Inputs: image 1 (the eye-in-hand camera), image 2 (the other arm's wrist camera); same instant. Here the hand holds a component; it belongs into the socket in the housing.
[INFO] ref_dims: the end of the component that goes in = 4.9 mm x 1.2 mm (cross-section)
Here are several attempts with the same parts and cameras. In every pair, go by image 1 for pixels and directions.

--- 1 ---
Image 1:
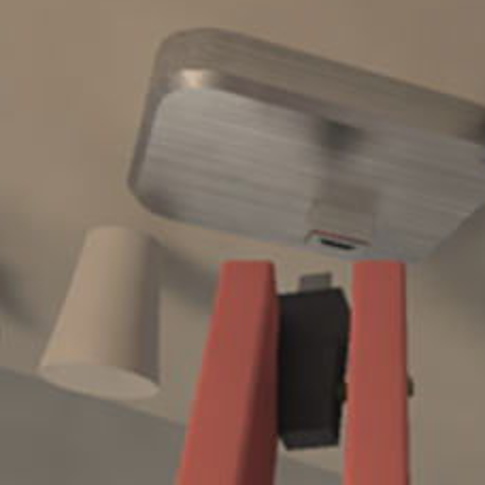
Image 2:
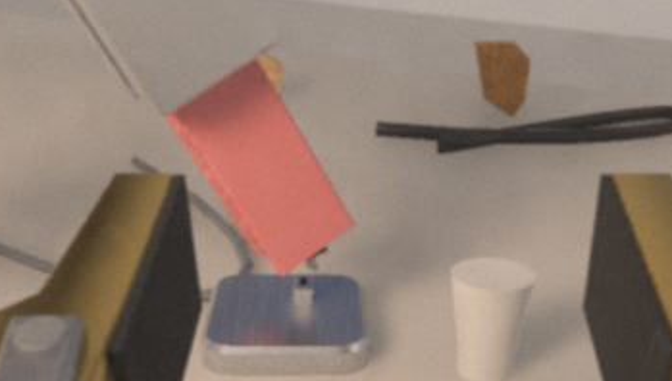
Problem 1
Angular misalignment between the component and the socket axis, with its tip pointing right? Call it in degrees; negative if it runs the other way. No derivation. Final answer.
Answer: -3

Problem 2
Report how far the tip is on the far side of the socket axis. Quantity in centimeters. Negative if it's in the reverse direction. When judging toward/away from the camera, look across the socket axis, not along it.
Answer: 0.21

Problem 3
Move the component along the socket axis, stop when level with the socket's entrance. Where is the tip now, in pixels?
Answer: [319, 248]

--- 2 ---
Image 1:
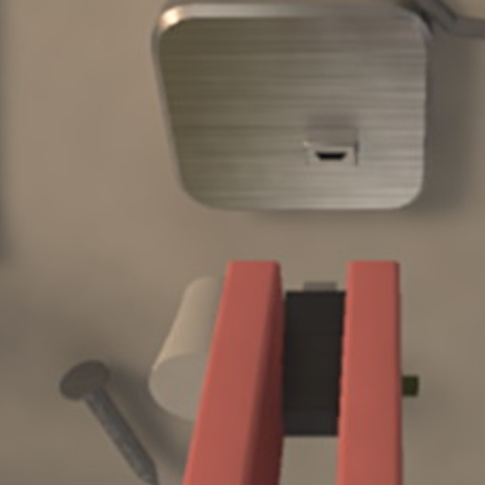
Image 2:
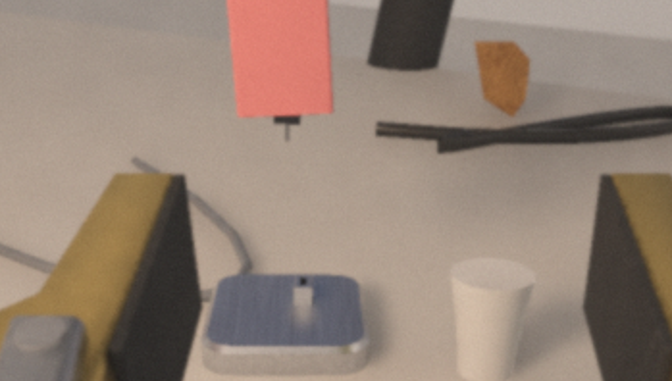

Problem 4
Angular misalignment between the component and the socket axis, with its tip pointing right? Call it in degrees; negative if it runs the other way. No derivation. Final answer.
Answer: 0

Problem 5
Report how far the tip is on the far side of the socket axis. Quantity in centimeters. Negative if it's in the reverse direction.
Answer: -0.41

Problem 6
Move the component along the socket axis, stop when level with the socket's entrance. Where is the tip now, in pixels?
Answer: [331, 136]

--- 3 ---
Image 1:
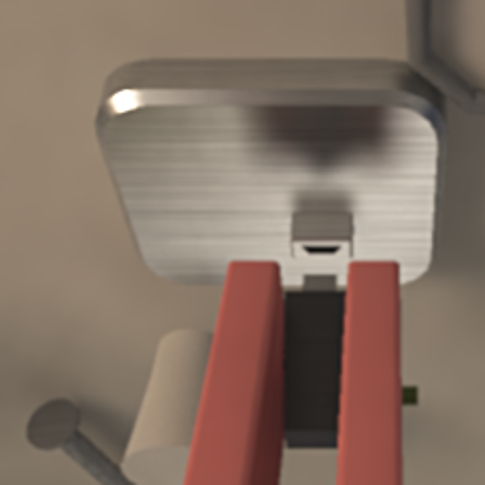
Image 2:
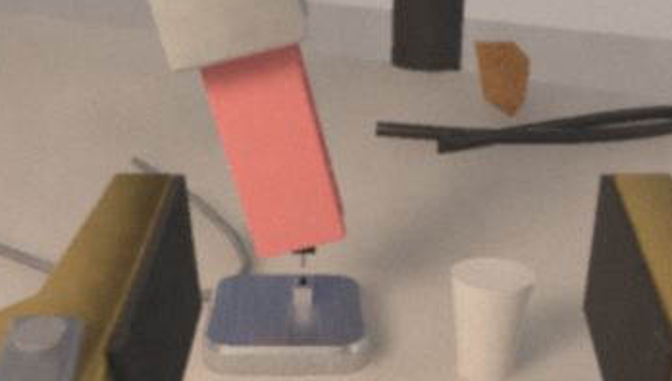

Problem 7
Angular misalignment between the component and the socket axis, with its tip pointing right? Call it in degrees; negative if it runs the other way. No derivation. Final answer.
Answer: 0

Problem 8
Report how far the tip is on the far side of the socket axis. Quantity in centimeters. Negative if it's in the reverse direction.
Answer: 0.00

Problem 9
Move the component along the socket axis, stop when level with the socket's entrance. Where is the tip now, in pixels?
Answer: [321, 249]

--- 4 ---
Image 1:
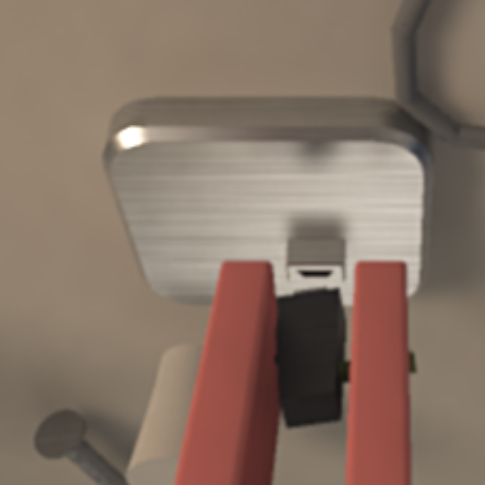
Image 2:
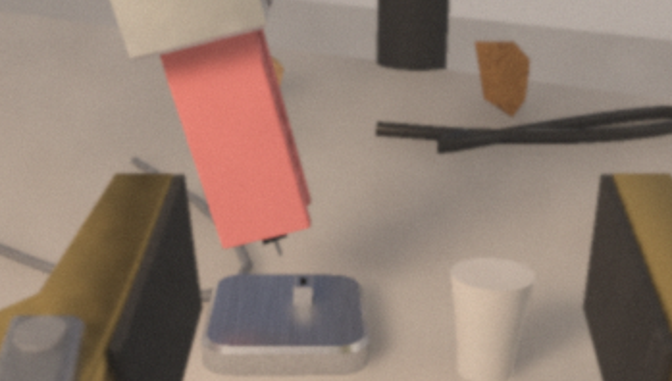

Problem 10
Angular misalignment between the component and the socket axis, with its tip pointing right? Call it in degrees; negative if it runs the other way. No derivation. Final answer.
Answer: -2

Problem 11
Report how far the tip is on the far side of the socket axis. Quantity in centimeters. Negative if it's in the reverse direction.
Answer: -0.60

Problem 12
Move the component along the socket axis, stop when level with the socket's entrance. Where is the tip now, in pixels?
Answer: [313, 249]

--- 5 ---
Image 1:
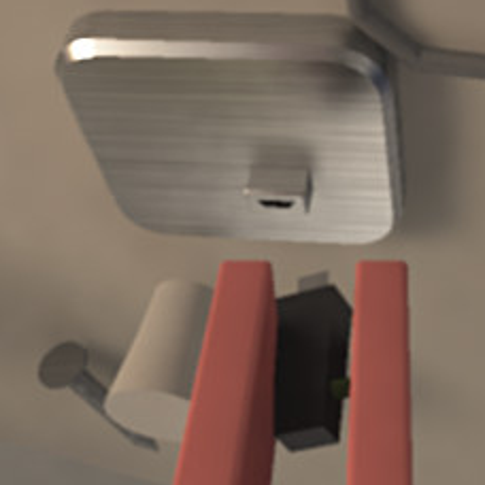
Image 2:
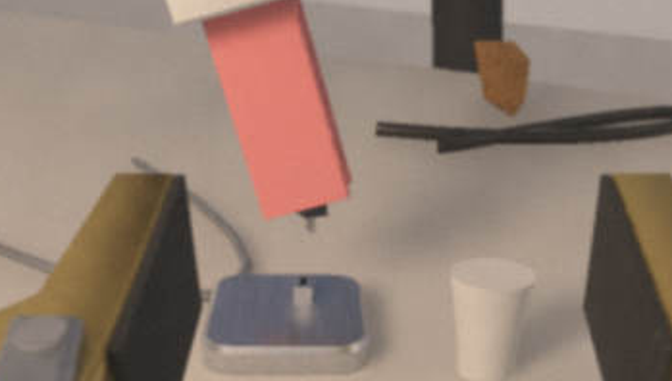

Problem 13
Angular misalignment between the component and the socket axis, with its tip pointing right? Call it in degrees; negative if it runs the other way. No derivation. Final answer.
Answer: -6

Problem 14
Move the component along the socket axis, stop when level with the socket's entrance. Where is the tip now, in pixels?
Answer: [326, 214]
